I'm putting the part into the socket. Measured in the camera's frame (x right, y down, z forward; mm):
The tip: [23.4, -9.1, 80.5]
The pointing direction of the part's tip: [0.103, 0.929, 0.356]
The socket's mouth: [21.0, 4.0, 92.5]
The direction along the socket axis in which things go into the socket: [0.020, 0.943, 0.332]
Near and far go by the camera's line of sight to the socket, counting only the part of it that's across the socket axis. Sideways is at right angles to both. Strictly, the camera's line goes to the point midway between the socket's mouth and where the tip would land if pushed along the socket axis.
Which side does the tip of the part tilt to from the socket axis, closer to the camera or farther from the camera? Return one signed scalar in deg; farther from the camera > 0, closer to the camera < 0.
3

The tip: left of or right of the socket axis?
Right

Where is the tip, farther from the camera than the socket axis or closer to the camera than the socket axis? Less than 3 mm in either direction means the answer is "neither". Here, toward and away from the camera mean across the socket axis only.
Closer

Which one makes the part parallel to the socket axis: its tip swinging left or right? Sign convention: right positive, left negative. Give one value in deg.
-4
